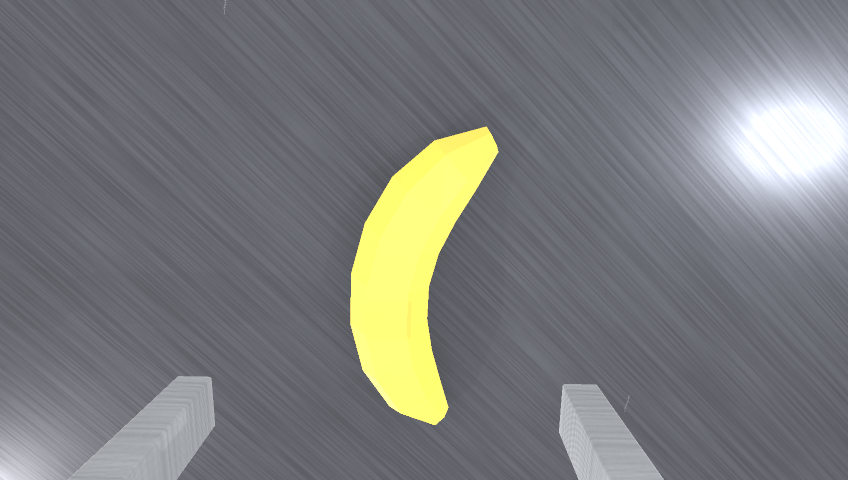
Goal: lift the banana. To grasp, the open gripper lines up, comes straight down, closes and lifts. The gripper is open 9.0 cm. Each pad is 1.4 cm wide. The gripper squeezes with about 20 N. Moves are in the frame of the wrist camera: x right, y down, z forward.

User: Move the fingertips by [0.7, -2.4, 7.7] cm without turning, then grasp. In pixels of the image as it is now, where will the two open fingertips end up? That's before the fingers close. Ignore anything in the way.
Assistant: [306, 284] and [529, 288]

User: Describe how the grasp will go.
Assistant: It's held firmly, and lifts cleanly.

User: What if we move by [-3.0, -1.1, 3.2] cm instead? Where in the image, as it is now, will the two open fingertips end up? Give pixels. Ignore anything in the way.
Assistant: [158, 338] and [439, 344]

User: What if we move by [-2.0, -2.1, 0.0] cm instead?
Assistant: [137, 322] and [484, 329]
